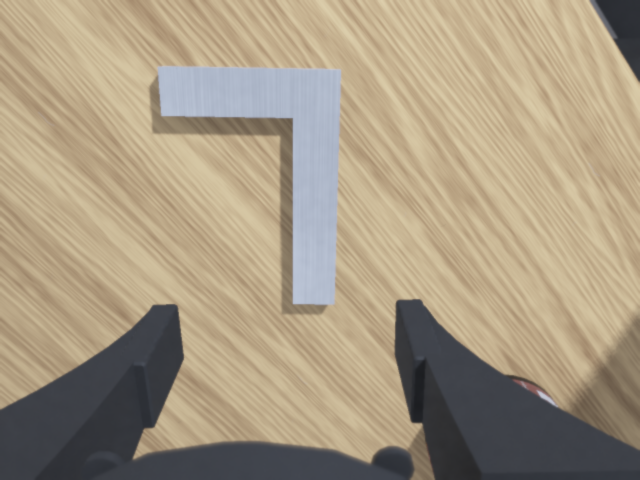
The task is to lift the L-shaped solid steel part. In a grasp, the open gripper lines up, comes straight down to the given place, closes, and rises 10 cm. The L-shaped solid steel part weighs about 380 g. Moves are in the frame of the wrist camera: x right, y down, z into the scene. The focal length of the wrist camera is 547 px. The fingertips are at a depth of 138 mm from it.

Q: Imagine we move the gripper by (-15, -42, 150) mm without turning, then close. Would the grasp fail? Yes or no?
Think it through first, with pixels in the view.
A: Open fingertips: (225, 204) and (328, 202)
Their height above the table: 5 mm
Way in: a finger hits the L-shaped solid steel part at (329, 190).
Answer: Yes
